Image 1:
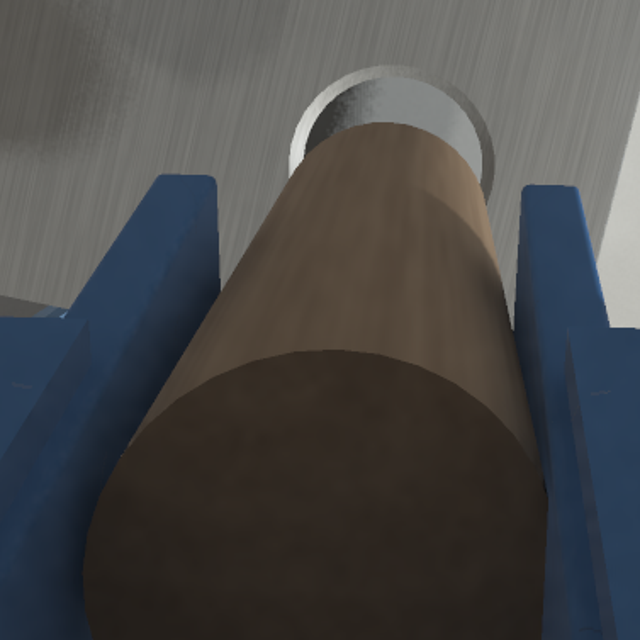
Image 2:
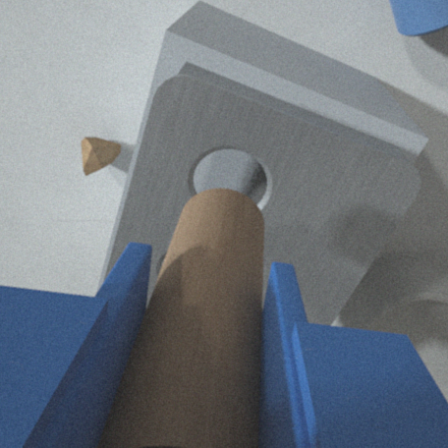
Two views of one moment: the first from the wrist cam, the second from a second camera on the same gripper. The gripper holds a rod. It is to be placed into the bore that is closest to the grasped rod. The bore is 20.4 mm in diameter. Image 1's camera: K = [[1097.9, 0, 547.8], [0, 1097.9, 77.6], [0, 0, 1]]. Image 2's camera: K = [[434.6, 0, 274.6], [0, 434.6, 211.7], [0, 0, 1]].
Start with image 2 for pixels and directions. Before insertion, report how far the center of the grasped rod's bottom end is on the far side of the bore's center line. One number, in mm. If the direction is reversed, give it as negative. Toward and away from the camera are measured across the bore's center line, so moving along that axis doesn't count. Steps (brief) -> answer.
Tip at [222, 225], bore at [230, 184]
Gap along the axis ≈ 22.7 mm
Pushed straight in, it lands at [228, 179]
Its miss has a component of 4.6 px to the near side
Scale that way ≈ 3.23 px/mm
Offset = 4.6 / 3.23 = 1.4 mm
=> -1.4
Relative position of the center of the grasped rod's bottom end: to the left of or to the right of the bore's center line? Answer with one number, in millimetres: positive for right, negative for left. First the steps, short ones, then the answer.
Tip at [222, 225], bore at [230, 184]
Gap along the axis ≈ 22.7 mm
Pushed straight in, it lands at [228, 179]
Its miss has a component of 2.0 px left
Scale that way ≈ 3.68 px/mm
Offset = 2.0 / 3.68 = 0.5 mm
=> -0.5
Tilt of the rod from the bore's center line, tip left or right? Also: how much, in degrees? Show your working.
Tip at [222, 225]
50 mm back along its center line: [183, 430]
If it were straight, that would be at [192, 436]
The difference has a component of 10.0 px left
At about 7.81 px/mm, that's 10.0 / 7.81 = 1.3 mm
Its tail end leans asin(1.3 / 50) = 1° that way, so its tip points right
=> right, 1 degree
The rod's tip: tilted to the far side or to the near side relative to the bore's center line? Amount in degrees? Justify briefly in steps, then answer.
If it were straight, the rod would be seen about 34° from end-on
It's seen about 32° from end-on
Its tail end leans 34 - 32 = 2° to the near side, so its tip points to the far side
=> far side, 2 degrees
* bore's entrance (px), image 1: [392, 166]
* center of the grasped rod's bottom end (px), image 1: [384, 223]
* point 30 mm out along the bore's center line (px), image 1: [372, 226]
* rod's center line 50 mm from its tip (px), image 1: [341, 481]
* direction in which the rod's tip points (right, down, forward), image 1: [-0.11, -0.12, 0.99]
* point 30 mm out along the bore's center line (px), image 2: [221, 250]
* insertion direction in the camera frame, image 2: [-0.03, -0.52, 0.85]
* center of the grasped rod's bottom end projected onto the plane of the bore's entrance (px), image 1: [397, 178]
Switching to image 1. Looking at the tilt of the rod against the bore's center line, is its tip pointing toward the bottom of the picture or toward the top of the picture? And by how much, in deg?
up, 1 degree
